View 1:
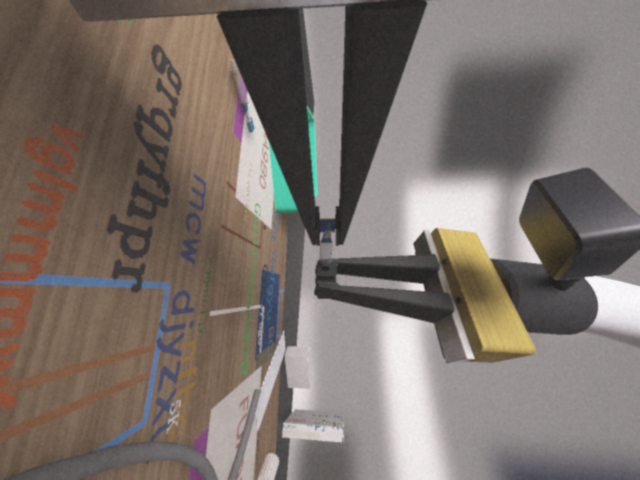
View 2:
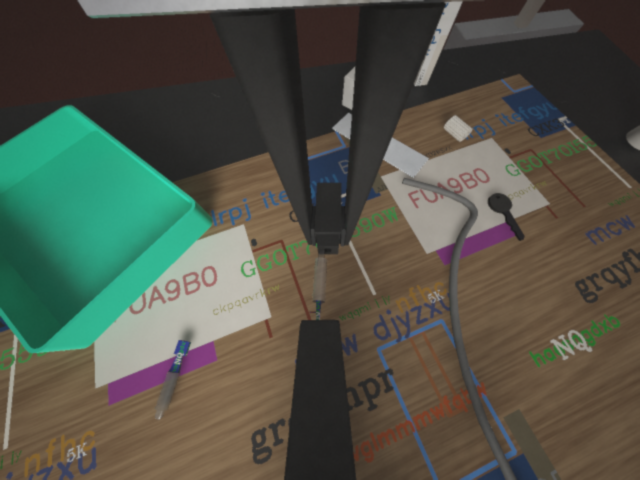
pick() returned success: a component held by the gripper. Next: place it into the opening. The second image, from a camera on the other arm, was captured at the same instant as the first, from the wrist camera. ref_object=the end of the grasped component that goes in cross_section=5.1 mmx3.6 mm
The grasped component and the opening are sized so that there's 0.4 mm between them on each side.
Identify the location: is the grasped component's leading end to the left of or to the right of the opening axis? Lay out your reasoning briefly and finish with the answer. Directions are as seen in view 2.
Tip at (321, 250), opening at (328, 250)
Gap along the axis ≈ 0.3 mm
Pushed straight in, it lands at (321, 250)
Its miss has a component of 6.4 px left
Scale that way ≈ 1.75 px/mm
Offset = 6.4 / 1.75 = 3.7 mm
Answer: left
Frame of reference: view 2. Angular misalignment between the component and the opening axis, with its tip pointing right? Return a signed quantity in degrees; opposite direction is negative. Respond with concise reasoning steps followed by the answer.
Tip at (321, 250)
30 mm back along its center line: (318, 304)
If it were straight, that would be at (320, 305)
The difference has a component of 1.4 px left
At about 1.95 px/mm, that's 1.4 / 1.95 = 0.7 mm
Its back end leans asin(0.7 / 30) = 1° that way, so its tip points right
Answer: 1
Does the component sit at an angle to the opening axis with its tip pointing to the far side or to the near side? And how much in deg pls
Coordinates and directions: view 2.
4° to the far side
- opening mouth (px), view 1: (325, 268)
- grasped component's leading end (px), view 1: (325, 264)
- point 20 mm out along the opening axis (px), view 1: (324, 254)
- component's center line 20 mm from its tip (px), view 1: (326, 249)
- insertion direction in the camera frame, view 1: [0.05, 0.60, 0.80]
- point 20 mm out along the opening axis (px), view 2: (327, 285)
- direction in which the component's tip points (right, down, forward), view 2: [0.06, -0.89, 0.45]
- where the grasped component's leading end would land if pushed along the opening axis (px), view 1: (325, 264)
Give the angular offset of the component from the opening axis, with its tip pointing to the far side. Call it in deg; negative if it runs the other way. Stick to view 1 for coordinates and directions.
-1
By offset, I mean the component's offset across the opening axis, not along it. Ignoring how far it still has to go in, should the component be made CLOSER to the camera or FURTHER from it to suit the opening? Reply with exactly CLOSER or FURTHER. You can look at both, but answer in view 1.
CLOSER
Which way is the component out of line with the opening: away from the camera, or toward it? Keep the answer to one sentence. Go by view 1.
It is out of line away from the camera.
